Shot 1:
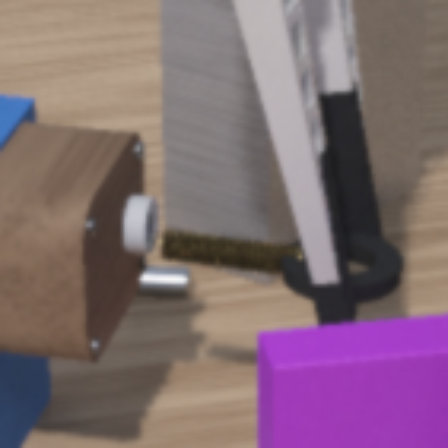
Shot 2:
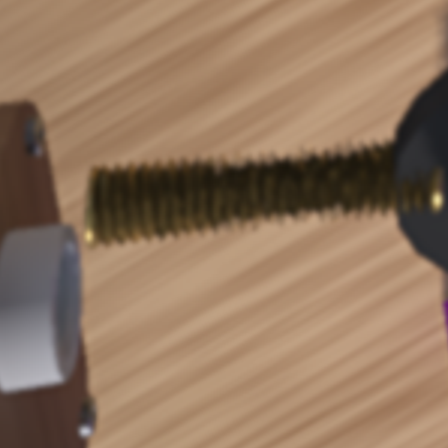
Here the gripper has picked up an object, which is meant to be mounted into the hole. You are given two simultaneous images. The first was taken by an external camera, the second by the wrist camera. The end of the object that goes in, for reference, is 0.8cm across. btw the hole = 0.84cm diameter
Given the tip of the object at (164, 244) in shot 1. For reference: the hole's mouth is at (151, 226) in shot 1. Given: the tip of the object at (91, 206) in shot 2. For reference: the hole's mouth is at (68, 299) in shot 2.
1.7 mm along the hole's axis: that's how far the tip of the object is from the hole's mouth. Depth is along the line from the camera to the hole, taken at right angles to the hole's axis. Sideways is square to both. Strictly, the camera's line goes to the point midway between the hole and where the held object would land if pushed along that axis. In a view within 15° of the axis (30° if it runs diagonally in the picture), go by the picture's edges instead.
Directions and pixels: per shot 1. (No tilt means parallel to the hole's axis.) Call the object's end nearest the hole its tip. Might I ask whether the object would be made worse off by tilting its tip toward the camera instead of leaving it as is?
No

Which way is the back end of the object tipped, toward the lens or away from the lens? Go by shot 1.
Toward the lens

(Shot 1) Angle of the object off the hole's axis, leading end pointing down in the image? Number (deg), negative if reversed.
-1.4

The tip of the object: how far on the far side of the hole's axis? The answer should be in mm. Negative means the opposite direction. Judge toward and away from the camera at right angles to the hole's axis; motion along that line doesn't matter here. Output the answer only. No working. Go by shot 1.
7.1
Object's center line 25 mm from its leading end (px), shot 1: (265, 257)
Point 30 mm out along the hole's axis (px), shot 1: (276, 239)
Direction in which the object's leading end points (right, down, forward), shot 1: [-0.96, -0.17, 0.21]
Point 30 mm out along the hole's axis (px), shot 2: (386, 251)
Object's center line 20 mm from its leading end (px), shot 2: (297, 185)
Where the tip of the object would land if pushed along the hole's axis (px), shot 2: (73, 209)
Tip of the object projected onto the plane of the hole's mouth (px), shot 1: (157, 243)

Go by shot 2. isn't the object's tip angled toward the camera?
yes

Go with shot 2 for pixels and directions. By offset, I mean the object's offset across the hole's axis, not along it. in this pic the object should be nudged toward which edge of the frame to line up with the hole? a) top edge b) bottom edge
b

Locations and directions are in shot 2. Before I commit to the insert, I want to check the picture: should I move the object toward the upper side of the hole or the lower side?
Move it toward the lower side in the picture.
